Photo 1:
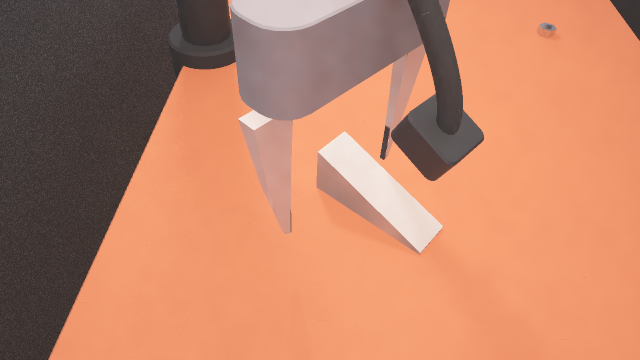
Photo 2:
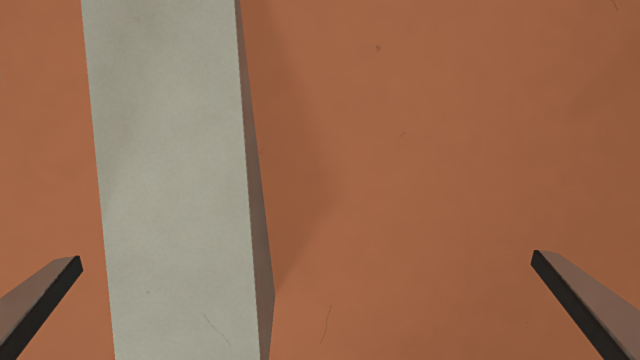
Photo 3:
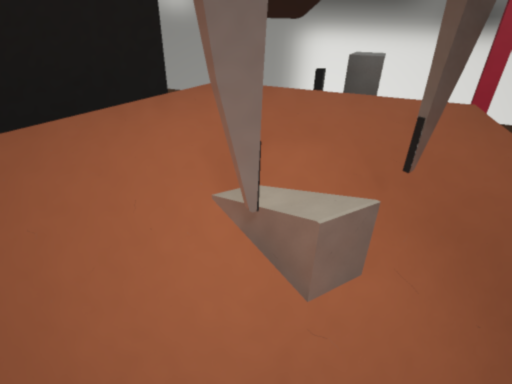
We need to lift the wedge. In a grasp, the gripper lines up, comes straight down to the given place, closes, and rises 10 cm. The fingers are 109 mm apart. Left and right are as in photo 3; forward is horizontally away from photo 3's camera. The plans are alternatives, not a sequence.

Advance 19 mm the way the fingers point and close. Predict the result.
It's held firmly, and lifts cleanly.

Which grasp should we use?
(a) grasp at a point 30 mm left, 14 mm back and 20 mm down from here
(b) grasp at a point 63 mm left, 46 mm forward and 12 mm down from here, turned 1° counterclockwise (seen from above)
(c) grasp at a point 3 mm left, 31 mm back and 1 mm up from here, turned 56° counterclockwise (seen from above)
(a)

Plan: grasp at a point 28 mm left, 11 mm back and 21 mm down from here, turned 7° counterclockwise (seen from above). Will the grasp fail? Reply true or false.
false
